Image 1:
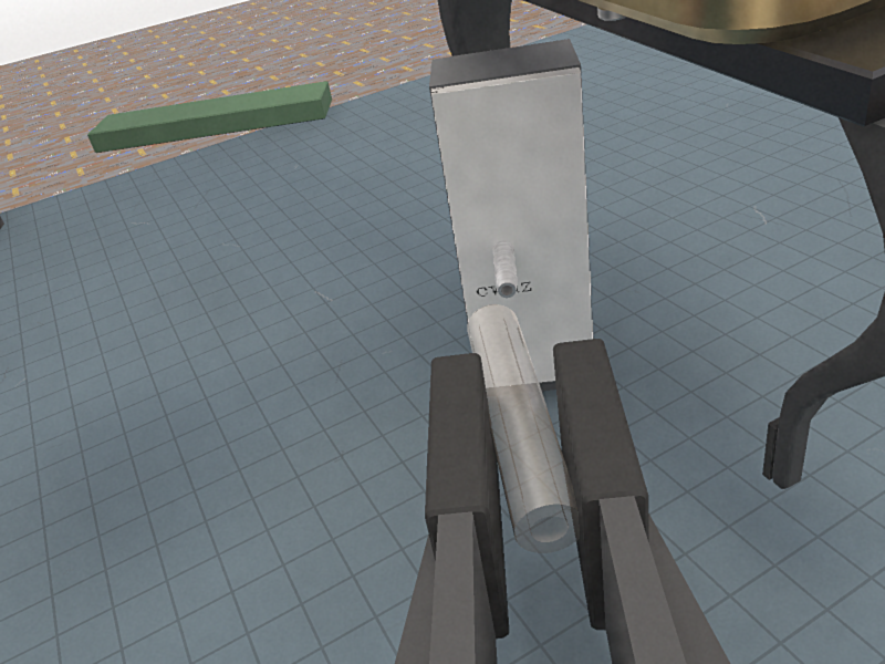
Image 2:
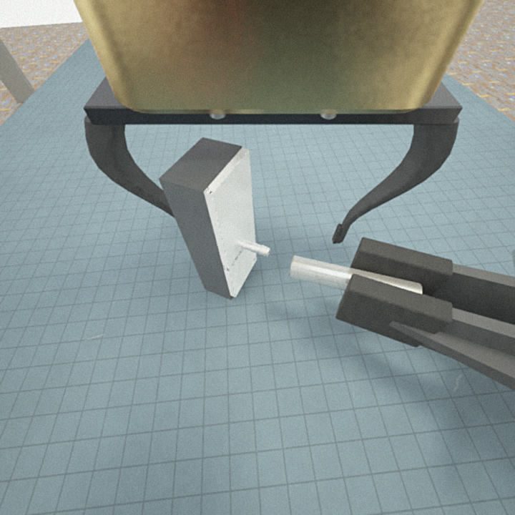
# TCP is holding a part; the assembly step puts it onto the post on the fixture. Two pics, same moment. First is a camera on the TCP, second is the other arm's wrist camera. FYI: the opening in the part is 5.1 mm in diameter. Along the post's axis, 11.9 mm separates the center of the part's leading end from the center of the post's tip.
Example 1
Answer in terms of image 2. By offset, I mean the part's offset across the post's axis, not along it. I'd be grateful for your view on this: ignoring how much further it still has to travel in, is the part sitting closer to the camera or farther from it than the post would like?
closer
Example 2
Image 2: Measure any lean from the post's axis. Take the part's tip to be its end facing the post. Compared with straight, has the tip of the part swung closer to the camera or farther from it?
closer
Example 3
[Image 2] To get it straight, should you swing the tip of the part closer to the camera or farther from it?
farther
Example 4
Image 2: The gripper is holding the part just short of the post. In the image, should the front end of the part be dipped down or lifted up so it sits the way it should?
up
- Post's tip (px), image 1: (507, 290)
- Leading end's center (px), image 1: (492, 325)
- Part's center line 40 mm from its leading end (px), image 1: (536, 481)
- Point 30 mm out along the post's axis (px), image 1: (516, 388)
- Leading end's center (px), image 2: (291, 266)
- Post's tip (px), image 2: (268, 252)
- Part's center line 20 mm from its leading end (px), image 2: (339, 277)
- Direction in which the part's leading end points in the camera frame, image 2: [-0.95, -0.22, 0.21]
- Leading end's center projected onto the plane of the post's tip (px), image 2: (265, 257)
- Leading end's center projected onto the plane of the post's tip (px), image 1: (490, 290)
